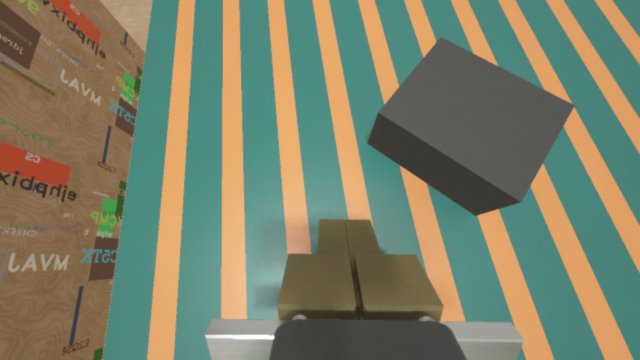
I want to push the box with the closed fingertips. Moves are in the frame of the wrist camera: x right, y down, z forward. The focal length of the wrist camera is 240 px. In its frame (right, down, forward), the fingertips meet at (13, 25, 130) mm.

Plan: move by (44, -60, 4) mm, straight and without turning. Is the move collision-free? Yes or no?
No

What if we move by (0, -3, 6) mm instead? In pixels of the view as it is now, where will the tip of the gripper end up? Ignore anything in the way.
(343, 217)
